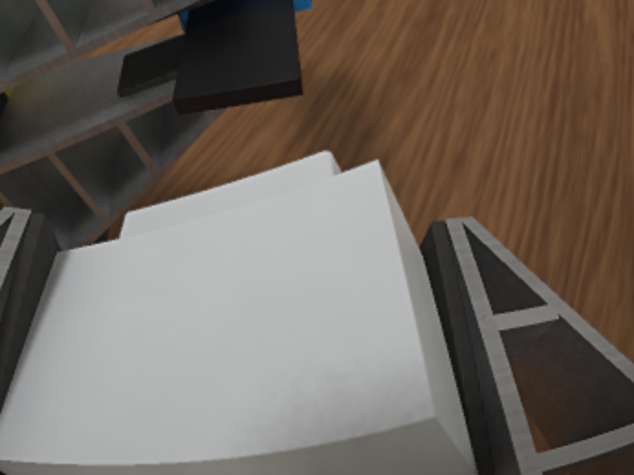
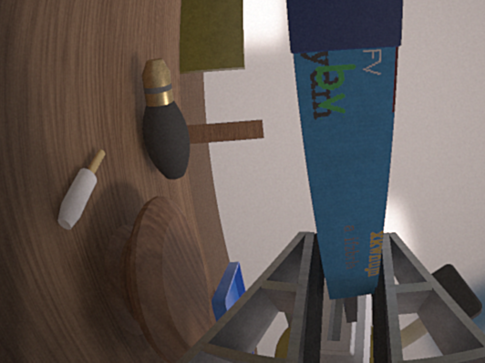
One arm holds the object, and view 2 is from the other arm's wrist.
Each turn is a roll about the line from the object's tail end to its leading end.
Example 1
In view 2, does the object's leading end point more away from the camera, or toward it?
toward
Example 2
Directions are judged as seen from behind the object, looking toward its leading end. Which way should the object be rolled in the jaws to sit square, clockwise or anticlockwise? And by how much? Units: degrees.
clockwise, 26°
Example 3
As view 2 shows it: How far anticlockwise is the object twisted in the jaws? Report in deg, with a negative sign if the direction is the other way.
-26
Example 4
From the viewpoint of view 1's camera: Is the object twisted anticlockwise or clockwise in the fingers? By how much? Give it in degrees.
anticlockwise, 26°
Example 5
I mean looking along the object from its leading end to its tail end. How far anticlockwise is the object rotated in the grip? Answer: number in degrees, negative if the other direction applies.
-26
